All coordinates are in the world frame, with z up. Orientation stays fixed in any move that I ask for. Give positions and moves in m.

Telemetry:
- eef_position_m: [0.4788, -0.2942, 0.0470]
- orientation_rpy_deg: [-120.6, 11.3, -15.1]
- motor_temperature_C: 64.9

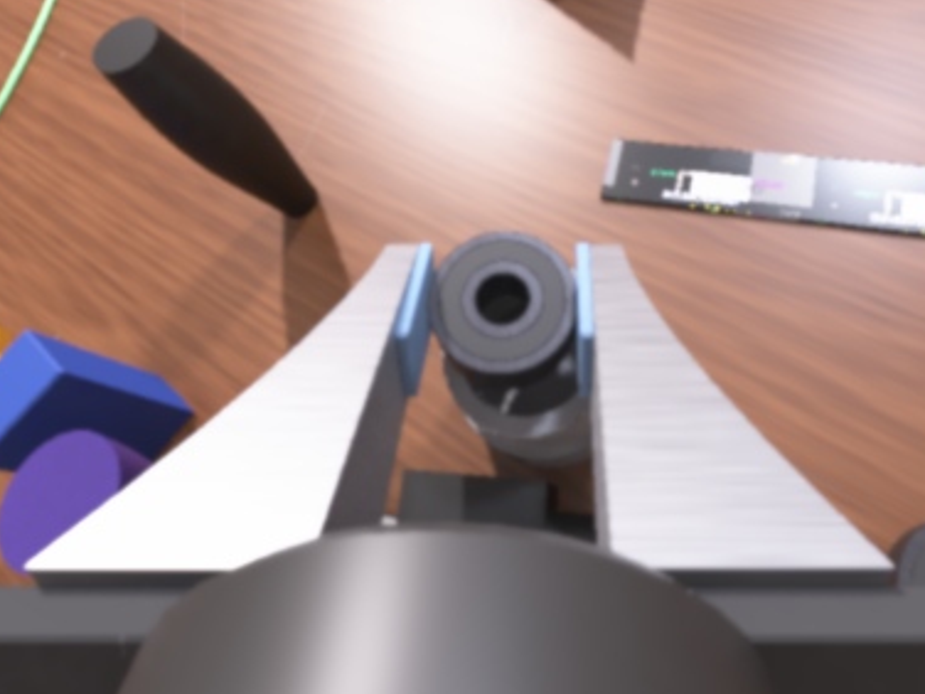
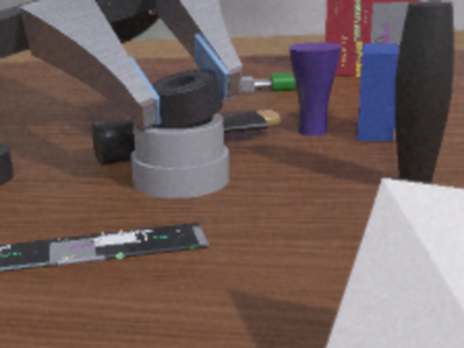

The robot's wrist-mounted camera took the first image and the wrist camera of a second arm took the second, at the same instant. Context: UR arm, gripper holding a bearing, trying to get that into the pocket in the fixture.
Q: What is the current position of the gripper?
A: [0.4788, -0.2942, 0.0470]
